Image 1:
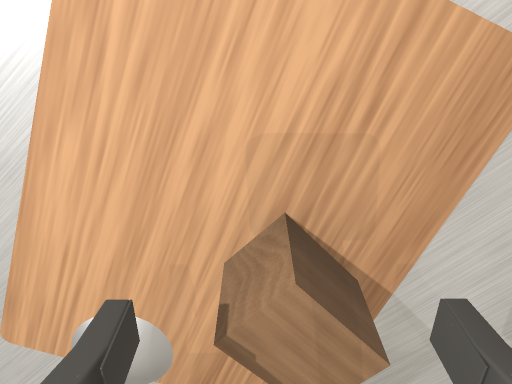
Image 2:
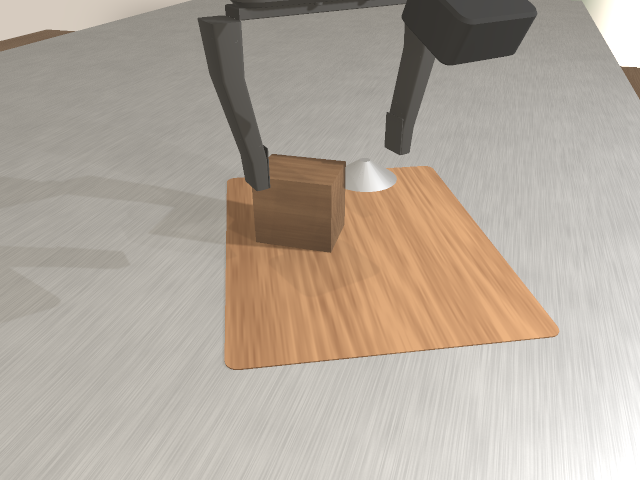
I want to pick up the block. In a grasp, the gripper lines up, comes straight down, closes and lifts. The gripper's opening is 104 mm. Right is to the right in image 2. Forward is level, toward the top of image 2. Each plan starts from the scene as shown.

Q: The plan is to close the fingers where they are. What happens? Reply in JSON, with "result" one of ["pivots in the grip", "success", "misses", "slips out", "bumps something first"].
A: {"result": "misses"}

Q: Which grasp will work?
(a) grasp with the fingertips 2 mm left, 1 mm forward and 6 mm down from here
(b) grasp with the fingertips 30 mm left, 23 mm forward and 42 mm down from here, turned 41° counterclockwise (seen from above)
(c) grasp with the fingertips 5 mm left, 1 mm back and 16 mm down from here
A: (b)

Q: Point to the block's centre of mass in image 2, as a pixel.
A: (300, 202)
